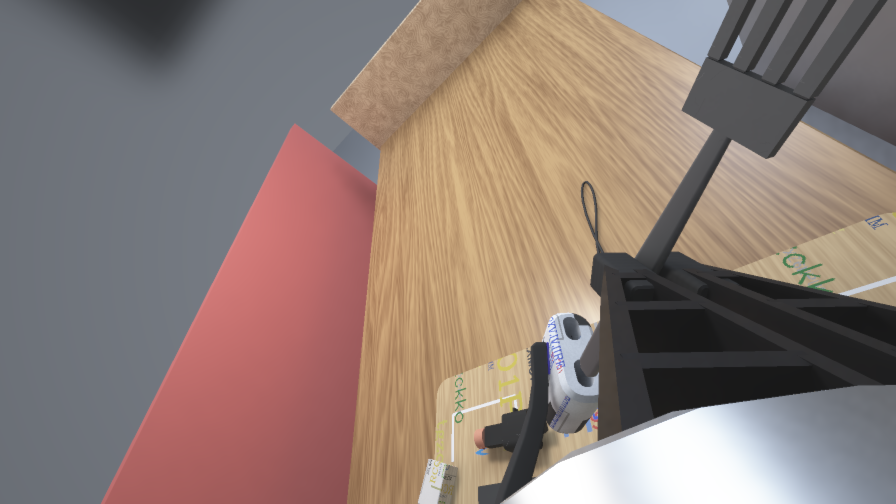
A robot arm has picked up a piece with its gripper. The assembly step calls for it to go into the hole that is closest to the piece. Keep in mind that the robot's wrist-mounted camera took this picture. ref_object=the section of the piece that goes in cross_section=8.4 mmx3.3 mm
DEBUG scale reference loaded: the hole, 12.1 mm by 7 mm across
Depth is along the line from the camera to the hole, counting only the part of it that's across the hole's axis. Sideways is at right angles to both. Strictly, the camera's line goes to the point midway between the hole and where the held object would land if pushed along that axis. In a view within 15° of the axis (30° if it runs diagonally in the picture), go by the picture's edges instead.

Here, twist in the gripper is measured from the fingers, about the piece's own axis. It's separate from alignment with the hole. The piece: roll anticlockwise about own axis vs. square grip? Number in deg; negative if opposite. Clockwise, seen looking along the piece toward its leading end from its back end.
22
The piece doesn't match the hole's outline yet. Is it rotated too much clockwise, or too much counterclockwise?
It's rotated too much counterclockwise.
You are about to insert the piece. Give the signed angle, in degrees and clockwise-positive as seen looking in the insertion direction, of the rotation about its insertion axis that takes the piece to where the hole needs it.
+22°
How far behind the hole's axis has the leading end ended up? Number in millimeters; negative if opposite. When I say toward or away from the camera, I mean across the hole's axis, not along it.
-7.2
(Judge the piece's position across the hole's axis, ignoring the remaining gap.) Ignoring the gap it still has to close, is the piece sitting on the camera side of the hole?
Yes
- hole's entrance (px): x=583, y=372
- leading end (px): x=585, y=371
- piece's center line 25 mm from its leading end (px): x=605, y=337
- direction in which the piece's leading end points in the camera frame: [0.01, 0.68, 0.74]
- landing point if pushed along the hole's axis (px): x=576, y=386
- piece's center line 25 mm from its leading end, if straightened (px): x=605, y=337
